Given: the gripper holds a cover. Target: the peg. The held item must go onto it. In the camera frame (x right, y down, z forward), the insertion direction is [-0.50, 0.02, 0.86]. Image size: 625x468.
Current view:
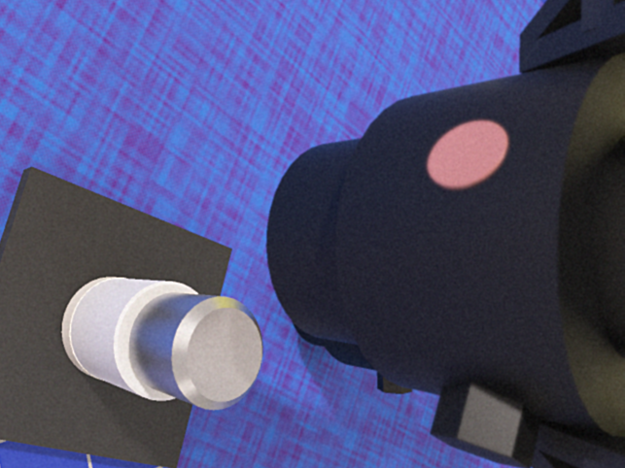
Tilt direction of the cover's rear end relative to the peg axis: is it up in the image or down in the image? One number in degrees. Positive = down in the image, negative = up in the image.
1.4
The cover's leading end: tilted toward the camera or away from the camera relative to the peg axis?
Toward
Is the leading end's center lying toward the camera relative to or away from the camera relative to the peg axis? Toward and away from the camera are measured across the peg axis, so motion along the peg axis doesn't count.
Away
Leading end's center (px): x=333, y=241
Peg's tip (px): x=225, y=354
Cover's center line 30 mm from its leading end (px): x=534, y=244
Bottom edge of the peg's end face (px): x=221, y=401
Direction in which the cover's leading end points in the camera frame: [-0.58, -0.02, 0.81]
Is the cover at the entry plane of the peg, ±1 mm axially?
No
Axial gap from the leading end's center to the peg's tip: 23.4 mm
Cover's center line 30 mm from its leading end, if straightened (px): x=523, y=234
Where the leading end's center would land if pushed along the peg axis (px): x=244, y=244
